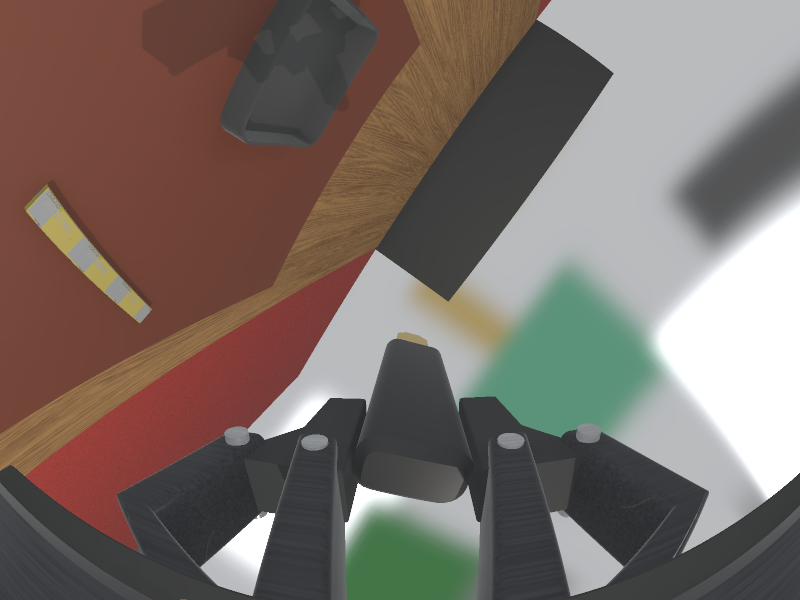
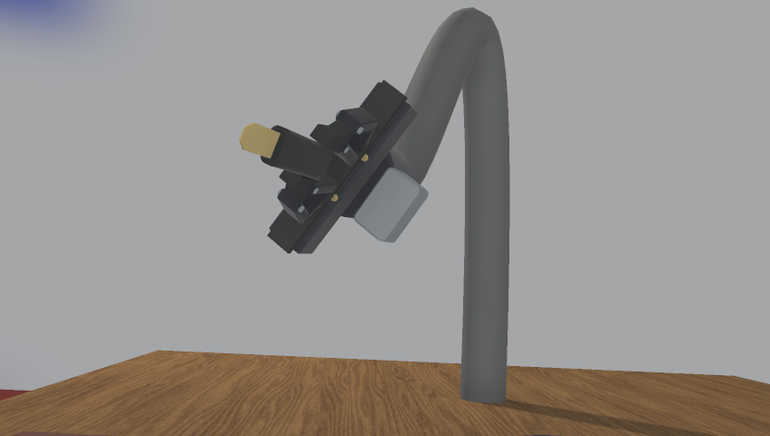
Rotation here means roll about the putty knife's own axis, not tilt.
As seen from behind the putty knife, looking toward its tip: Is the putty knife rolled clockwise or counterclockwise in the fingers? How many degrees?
Clockwise, 16°

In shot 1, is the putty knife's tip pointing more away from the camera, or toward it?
Away

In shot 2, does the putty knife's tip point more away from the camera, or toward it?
Toward
